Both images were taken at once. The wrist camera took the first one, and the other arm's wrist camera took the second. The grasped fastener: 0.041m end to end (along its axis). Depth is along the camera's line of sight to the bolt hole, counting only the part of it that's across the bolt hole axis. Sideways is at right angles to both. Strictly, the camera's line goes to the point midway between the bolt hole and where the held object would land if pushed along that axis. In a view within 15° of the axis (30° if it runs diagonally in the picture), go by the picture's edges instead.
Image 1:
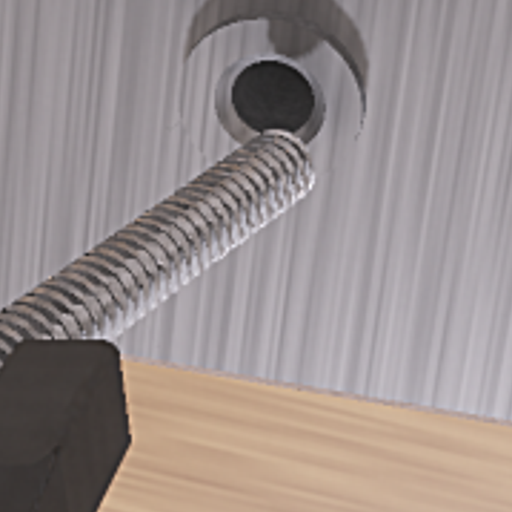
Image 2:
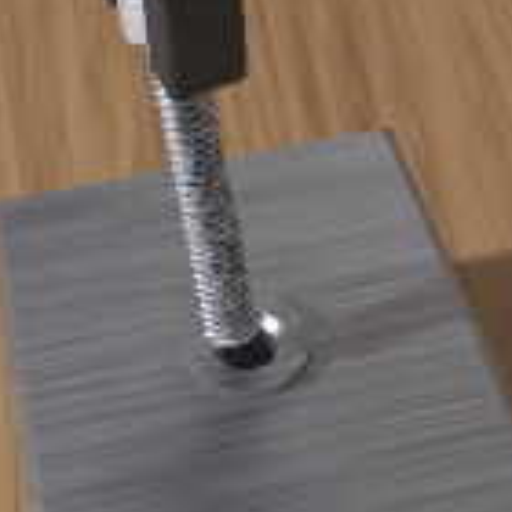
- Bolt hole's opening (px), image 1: (269, 104)
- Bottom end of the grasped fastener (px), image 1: (285, 162)
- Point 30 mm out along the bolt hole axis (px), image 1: (168, 296)
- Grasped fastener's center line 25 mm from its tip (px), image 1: (75, 312)
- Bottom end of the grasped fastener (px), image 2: (233, 333)
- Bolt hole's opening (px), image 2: (248, 340)
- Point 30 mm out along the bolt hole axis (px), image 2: (236, 154)
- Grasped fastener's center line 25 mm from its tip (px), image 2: (191, 131)
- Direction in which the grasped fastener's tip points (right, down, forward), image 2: [0.18, 0.88, 0.44]
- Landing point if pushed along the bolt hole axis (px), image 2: (235, 361)
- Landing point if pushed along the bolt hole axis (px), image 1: (299, 134)

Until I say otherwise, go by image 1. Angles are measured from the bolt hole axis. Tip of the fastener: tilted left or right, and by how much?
Right by 19°

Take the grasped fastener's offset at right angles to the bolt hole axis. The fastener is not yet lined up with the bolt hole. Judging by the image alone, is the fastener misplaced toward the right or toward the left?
Toward the right

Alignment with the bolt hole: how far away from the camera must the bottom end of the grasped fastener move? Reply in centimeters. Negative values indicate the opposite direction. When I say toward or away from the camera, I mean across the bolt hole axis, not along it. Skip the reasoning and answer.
-0.13

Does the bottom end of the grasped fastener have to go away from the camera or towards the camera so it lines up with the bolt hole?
Towards

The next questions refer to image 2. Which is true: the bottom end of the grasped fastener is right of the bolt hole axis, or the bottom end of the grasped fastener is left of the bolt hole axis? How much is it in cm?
Left, 0.17 cm

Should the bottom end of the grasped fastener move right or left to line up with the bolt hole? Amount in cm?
Right, 0.17 cm
